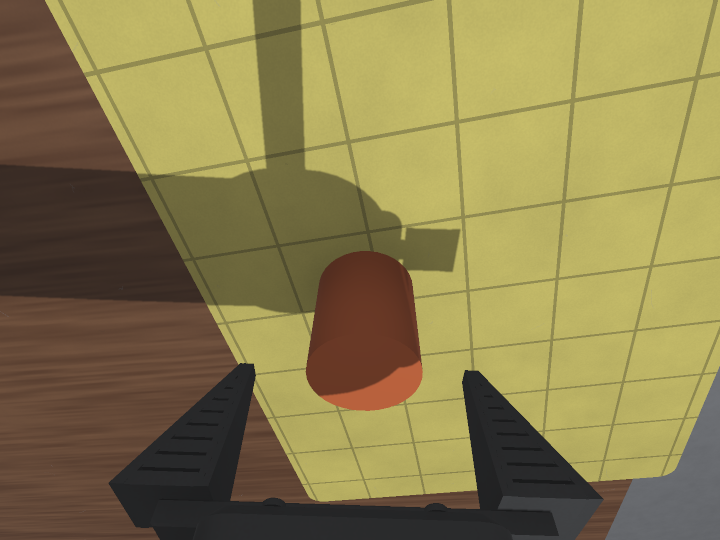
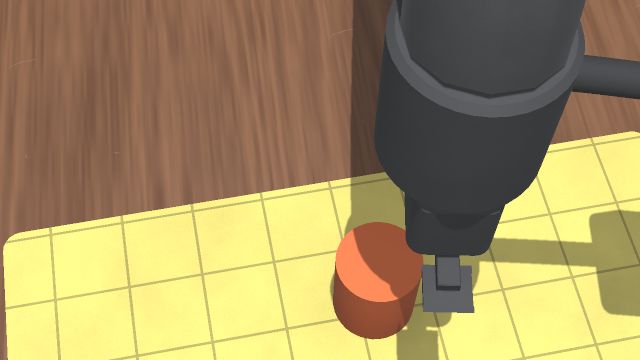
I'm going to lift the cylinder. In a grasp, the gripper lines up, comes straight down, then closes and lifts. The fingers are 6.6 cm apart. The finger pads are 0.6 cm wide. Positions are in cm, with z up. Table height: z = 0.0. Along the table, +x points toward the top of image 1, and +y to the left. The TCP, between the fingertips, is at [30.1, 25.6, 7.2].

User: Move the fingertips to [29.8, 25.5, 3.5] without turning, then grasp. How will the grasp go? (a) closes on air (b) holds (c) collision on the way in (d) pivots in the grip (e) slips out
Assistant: e

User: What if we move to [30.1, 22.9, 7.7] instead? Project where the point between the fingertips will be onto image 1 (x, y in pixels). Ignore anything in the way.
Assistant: [447, 386]

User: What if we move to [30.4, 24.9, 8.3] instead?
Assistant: [383, 396]
